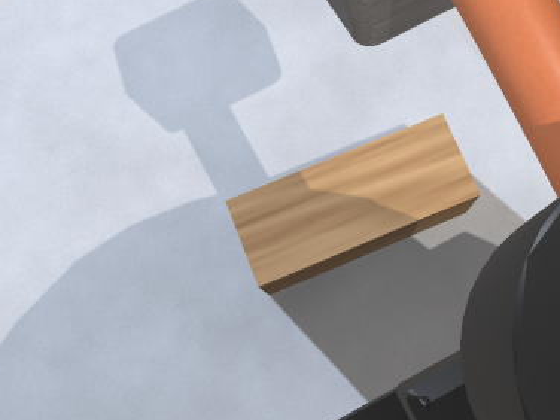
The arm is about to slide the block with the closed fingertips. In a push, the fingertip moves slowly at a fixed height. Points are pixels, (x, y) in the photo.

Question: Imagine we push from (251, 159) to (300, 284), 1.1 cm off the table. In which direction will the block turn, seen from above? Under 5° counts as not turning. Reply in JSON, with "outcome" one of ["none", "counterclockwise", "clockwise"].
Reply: {"outcome": "counterclockwise"}
